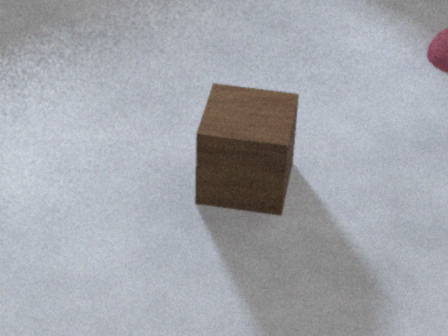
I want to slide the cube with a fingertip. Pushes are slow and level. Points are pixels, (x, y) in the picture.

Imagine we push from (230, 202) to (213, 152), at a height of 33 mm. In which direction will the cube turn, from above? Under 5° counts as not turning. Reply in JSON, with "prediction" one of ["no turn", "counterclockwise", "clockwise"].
{"prediction": "clockwise"}
